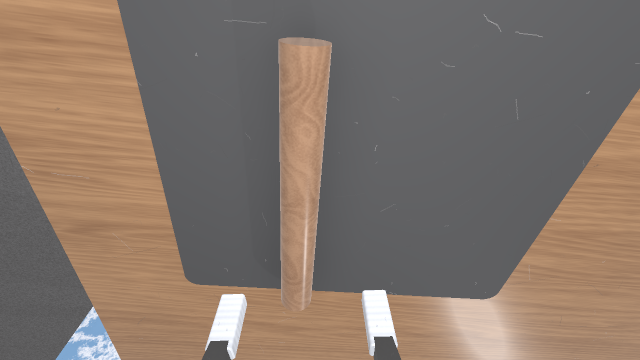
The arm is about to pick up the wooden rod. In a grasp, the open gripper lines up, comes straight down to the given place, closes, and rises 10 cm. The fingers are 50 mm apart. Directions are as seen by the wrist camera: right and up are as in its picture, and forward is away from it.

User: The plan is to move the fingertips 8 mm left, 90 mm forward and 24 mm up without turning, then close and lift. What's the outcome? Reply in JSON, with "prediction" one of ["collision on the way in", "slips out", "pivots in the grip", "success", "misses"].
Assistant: {"prediction": "success"}

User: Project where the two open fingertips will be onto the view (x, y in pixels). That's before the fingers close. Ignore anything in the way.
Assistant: (266, 216) and (333, 214)

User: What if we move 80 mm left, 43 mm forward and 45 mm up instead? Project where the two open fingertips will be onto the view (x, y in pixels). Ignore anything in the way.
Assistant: (127, 190) and (213, 188)

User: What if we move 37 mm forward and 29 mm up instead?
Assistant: (263, 220) and (352, 217)

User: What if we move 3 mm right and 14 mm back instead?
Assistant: (244, 313) and (374, 310)
